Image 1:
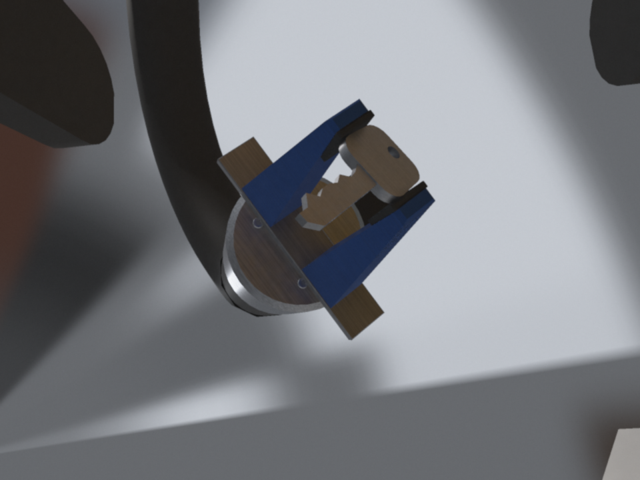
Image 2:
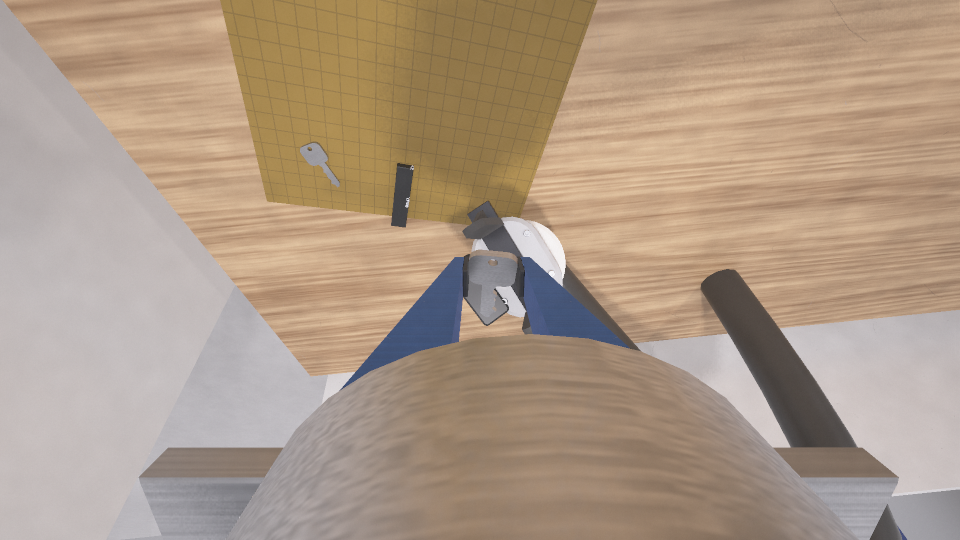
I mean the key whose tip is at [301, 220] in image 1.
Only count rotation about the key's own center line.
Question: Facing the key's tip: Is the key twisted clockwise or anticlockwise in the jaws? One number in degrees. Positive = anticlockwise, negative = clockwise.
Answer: 5
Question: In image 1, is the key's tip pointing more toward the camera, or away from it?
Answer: toward
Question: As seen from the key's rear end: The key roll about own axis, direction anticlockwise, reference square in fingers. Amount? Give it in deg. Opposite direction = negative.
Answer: -5
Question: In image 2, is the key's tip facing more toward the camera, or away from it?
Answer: away
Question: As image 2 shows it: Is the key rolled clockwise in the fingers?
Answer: yes
